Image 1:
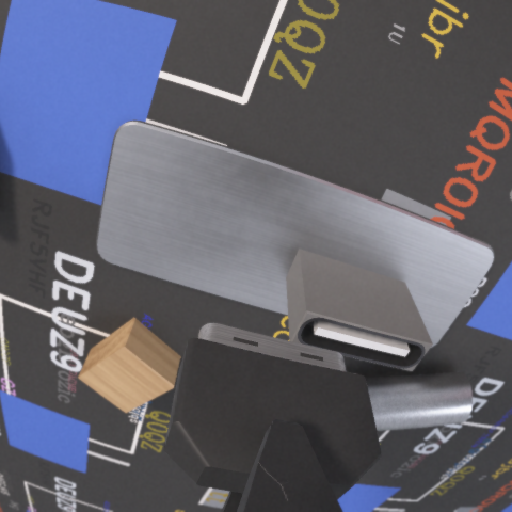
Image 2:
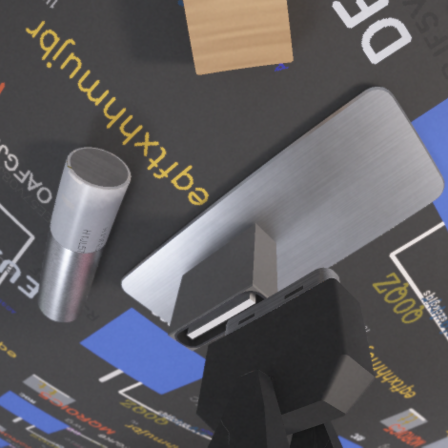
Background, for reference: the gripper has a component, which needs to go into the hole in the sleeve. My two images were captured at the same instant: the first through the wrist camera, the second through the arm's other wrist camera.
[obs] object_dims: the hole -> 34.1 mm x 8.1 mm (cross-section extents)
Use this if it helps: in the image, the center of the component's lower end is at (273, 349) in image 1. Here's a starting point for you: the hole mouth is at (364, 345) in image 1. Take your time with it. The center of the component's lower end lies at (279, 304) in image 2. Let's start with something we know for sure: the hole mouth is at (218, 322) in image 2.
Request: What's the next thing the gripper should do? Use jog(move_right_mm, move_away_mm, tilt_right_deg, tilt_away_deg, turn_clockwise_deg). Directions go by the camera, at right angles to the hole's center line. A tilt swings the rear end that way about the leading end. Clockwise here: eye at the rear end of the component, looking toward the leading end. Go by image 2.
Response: jog(-16.3, 18.0, 2, 0, 1)
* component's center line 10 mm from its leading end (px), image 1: (273, 383)
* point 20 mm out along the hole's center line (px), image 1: (379, 407)
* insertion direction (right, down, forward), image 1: [0.02, -0.51, 0.86]
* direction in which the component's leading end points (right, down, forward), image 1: [0.01, -0.54, 0.84]
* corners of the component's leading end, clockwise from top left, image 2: (221, 323), (325, 262), (344, 281), (241, 337)
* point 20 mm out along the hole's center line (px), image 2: (212, 378)
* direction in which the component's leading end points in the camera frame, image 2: [0.01, -0.54, 0.84]
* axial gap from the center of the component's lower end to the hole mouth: 0.8 cm
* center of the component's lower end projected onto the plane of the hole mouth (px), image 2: (279, 282)
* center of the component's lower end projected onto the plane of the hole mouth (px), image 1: (272, 326)
